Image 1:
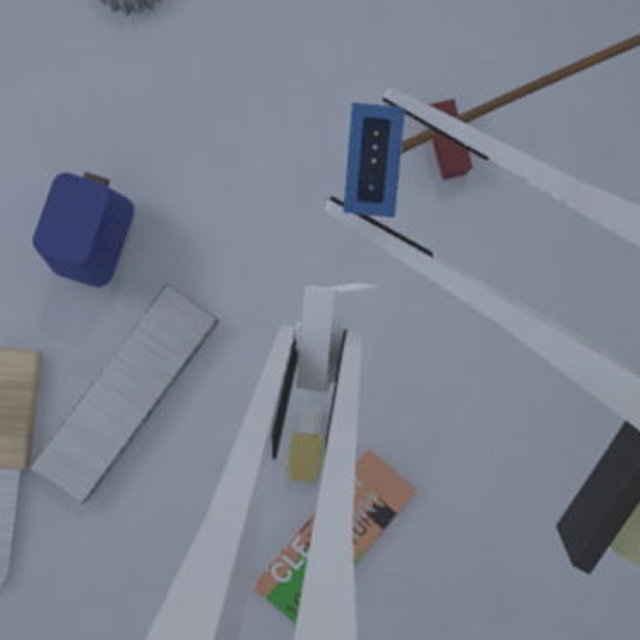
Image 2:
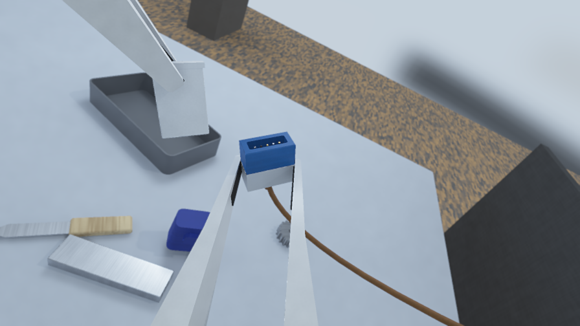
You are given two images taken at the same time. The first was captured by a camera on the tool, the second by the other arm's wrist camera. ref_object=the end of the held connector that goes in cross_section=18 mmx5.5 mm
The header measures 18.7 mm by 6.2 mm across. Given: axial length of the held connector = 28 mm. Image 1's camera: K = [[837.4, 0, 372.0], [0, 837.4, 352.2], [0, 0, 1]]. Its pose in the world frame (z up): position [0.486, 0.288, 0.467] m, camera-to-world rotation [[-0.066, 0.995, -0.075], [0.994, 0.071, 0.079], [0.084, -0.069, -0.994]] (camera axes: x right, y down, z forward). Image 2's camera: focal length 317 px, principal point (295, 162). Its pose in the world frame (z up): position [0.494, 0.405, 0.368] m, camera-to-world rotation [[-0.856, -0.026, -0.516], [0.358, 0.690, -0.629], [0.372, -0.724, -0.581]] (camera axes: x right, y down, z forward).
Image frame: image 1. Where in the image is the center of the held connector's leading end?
(363, 325)

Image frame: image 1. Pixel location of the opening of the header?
(373, 160)

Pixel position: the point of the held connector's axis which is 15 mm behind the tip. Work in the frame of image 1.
(339, 332)

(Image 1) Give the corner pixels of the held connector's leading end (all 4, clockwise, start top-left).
(355, 282), (379, 285), (370, 367), (347, 363)

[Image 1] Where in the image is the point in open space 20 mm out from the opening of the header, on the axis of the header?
(369, 162)

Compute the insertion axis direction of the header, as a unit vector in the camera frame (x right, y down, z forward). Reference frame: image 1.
[0.04, -0.24, 0.97]

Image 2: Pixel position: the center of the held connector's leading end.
(185, 134)

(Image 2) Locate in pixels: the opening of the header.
(267, 142)

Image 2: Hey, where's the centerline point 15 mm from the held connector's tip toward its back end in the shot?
(181, 97)

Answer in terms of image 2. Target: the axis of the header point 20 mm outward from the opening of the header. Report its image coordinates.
(266, 104)

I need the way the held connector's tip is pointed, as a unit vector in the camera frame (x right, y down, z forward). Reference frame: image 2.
[-0.01, 0.92, 0.40]

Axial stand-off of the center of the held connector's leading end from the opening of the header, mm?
13 mm

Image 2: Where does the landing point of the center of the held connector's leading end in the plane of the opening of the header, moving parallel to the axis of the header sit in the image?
(191, 158)

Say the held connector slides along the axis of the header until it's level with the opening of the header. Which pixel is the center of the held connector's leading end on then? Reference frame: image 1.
(366, 313)

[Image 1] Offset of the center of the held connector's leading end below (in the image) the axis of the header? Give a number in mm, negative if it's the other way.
35

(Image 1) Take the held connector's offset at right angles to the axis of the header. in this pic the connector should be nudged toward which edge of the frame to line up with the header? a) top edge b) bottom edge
a

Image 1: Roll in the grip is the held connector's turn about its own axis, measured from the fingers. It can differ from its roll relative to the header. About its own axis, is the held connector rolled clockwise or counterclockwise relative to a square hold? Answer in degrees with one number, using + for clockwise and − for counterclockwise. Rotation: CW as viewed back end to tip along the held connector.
1

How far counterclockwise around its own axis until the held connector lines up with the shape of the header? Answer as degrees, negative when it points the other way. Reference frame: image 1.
0

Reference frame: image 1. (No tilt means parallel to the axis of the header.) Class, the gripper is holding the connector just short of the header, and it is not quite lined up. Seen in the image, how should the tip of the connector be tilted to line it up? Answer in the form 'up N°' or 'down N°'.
up 6°

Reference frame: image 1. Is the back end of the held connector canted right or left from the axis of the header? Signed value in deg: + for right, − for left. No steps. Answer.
-16

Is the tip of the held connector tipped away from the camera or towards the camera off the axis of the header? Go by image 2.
Towards

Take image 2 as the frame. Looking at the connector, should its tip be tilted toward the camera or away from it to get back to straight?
away
